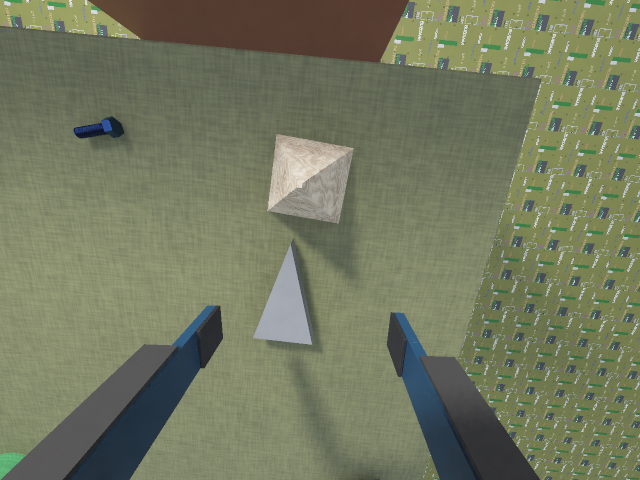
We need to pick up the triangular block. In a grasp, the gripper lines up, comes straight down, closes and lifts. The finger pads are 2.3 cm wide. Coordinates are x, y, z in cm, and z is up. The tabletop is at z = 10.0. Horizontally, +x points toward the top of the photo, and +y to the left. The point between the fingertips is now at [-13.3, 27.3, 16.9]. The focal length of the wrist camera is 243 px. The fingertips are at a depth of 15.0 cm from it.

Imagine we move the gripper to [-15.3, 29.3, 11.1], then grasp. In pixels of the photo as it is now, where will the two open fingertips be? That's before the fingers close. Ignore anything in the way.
[230, 302] and [348, 306]

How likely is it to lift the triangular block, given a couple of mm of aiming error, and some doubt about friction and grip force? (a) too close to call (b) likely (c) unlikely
b

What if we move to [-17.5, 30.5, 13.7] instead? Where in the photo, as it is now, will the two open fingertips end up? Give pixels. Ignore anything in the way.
[205, 343] and [334, 348]

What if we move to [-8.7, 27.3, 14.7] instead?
[228, 241] and [385, 246]

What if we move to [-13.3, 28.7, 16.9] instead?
[200, 321] and [366, 328]

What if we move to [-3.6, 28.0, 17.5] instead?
[183, 155] and [393, 161]
